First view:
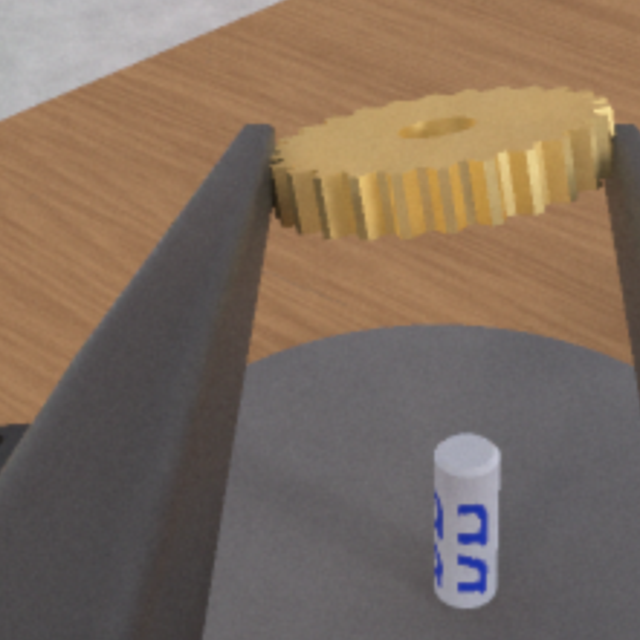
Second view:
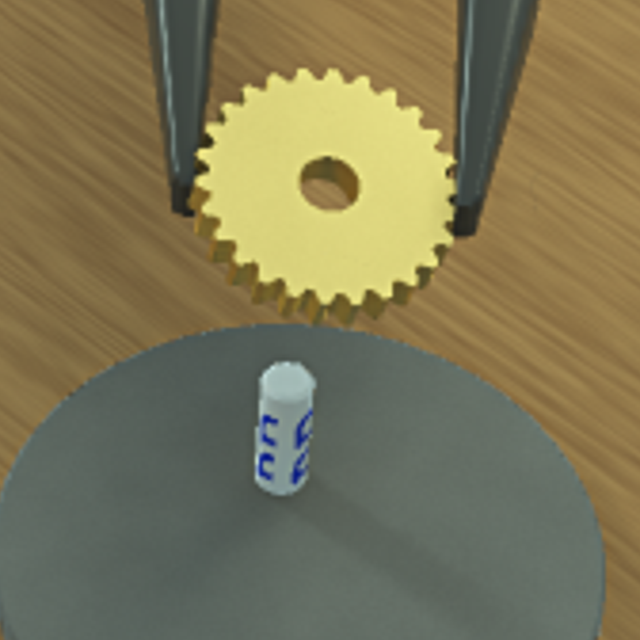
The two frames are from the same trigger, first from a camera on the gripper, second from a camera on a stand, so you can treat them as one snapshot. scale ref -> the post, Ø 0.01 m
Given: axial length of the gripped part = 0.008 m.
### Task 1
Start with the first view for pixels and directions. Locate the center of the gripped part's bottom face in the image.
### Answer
(445, 185)
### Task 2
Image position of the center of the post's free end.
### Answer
(466, 450)
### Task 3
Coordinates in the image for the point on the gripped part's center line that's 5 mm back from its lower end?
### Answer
(440, 150)
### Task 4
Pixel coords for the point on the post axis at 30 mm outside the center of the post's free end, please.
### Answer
(468, 286)
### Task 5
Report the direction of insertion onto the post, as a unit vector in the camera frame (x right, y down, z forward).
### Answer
[0.00, 0.87, 0.50]
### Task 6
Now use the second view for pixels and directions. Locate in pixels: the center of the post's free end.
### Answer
(288, 379)
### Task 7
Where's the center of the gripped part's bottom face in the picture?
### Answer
(320, 206)
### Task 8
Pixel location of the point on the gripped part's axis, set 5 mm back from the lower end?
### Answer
(325, 193)
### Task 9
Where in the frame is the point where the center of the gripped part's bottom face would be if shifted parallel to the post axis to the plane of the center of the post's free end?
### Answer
(305, 382)
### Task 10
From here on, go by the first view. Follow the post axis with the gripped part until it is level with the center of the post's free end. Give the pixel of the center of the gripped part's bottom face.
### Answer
(445, 449)
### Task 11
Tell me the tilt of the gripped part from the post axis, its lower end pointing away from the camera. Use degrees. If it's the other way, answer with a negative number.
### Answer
-15.1
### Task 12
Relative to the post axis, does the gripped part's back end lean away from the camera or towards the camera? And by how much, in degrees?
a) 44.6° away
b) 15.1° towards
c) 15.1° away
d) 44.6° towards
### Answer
c
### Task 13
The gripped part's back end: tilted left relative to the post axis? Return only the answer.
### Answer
yes
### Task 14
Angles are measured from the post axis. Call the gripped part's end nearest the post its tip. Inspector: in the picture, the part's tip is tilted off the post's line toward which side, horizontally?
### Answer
Right
